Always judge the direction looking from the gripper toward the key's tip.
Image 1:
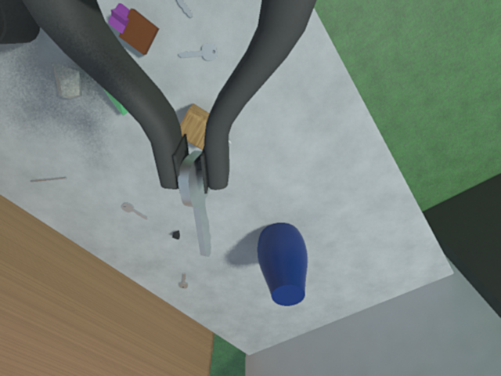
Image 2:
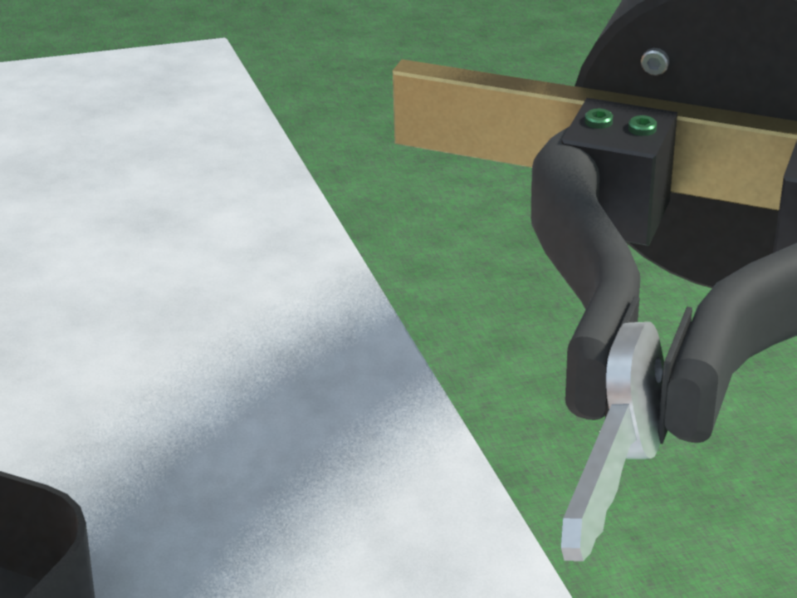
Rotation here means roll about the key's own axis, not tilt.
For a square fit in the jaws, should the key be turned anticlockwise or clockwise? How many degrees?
15° anticlockwise
